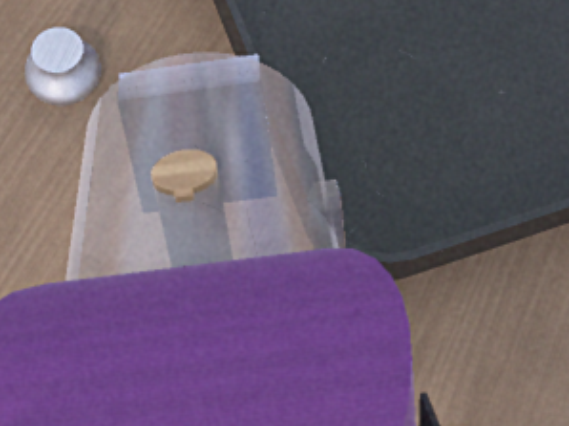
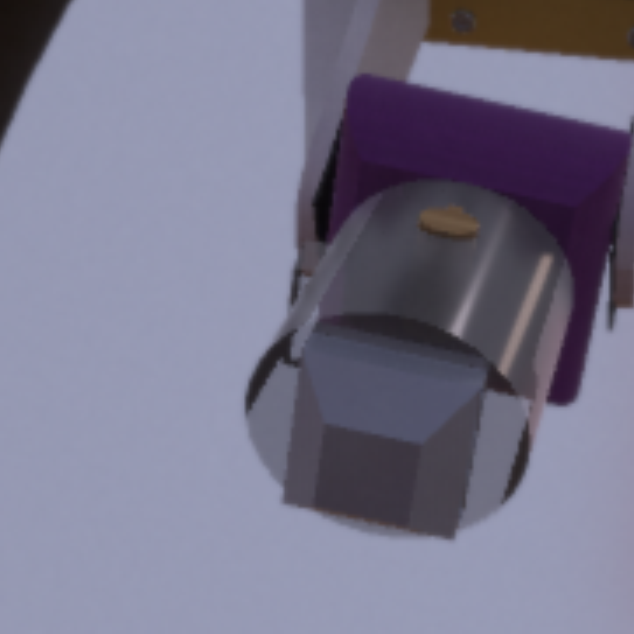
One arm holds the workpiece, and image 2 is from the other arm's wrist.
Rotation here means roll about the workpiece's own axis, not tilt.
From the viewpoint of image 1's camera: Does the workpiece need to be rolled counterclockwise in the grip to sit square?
no

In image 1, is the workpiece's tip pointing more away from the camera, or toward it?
away
